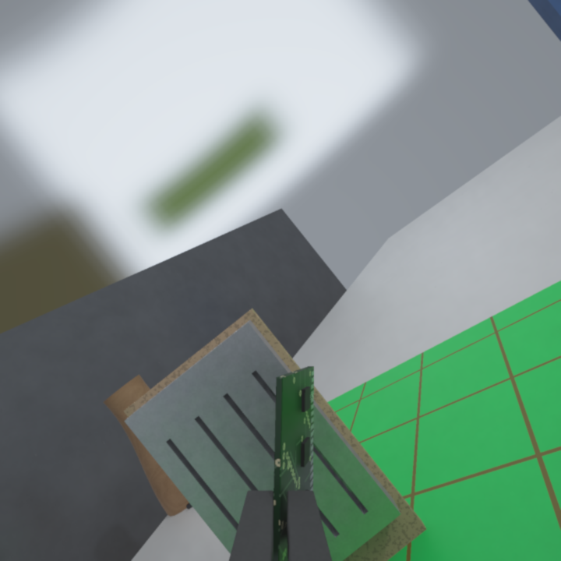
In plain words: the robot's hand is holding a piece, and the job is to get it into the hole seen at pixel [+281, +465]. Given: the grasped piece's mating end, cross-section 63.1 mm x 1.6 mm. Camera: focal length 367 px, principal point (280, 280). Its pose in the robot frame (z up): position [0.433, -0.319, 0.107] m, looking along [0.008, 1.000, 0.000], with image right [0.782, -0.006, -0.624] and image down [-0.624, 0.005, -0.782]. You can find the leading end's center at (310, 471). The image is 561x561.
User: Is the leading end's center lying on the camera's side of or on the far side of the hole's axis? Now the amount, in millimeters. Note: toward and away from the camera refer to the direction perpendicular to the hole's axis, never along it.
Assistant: Camera's side, 5.6 mm
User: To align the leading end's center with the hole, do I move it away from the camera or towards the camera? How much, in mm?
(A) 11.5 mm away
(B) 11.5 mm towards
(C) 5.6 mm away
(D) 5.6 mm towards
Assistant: C
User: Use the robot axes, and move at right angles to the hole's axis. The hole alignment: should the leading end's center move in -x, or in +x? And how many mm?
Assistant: -x, 11.0 mm
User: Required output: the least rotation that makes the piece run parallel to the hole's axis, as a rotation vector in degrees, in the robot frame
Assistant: [17, 0, 8]
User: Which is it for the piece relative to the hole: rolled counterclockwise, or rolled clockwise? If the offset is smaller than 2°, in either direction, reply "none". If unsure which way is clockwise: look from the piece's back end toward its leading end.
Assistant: Clockwise
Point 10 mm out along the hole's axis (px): (281, 480)
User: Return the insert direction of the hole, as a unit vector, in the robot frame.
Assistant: [0.01, 1.00, 0.00]
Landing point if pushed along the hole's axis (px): (306, 447)
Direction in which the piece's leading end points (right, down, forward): [0.29, 0.15, 0.95]
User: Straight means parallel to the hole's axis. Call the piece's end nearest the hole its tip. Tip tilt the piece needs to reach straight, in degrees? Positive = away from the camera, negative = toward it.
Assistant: -10°
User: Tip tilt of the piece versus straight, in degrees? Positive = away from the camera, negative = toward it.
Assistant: +10°
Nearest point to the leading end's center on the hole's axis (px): (281, 491)
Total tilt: 19°
